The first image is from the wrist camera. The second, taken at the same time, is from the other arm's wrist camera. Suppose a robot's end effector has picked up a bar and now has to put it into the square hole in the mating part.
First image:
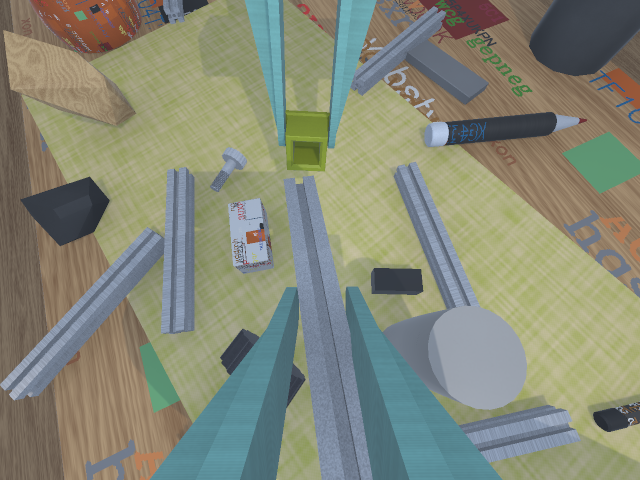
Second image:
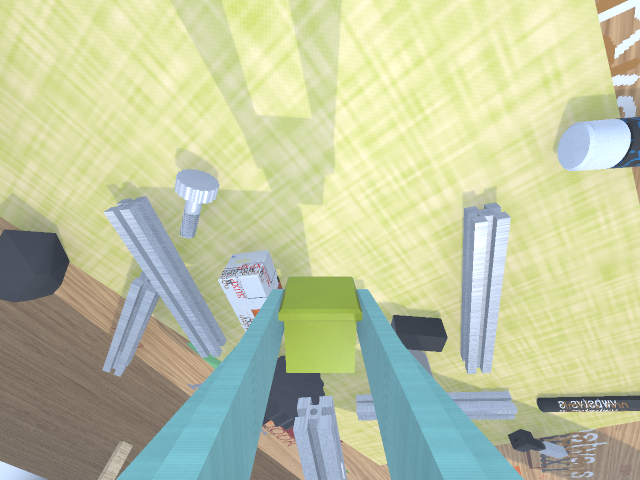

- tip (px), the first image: (299, 188)
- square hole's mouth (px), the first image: (306, 155)
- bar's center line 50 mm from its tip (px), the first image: (314, 271)
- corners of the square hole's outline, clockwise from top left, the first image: (292, 142), (320, 143), (318, 166), (293, 165)
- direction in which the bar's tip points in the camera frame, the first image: [-0.16, -0.78, 0.61]
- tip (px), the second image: (313, 411)
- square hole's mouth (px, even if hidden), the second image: (320, 350)
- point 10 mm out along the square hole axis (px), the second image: (320, 372)
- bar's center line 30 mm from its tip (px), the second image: (324, 464)
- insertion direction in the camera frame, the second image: [0.00, -0.96, -0.29]
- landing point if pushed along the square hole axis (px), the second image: (313, 351)
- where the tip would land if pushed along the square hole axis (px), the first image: (301, 153)
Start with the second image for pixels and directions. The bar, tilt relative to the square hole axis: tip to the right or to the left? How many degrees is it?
left, 9°
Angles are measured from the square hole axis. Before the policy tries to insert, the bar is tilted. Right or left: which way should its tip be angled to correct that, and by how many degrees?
Right, 9 degrees
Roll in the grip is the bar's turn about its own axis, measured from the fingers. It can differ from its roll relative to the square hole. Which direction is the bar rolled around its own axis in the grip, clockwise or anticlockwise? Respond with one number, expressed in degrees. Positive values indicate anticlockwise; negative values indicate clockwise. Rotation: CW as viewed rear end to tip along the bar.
0
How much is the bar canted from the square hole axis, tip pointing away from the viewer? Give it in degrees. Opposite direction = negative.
1
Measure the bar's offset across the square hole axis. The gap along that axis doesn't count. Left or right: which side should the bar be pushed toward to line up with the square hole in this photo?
right
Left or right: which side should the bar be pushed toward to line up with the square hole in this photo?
right
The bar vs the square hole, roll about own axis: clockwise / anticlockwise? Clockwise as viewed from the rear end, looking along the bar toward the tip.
anticlockwise
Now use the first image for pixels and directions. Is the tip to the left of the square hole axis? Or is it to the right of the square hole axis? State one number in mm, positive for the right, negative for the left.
-2.7
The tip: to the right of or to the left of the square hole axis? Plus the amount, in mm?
left, 2.7 mm
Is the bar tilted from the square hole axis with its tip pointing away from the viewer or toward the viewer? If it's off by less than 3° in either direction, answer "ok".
ok
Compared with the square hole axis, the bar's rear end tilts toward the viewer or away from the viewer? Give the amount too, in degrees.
toward, 1°
